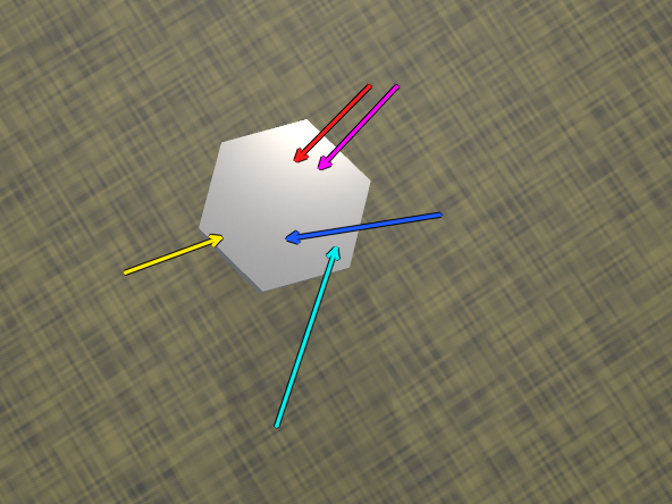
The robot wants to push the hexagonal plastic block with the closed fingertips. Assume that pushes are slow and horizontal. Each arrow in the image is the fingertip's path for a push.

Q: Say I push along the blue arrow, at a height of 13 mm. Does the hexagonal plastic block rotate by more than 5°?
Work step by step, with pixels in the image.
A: The push goes from (440, 214) to (288, 238).
In the image, it goes mostly left.
The center of mass is at (281, 211).
The push's line passes below the center of mass.
Pushing left, below the center of mass, turns it clockwise.
Answer: Yes
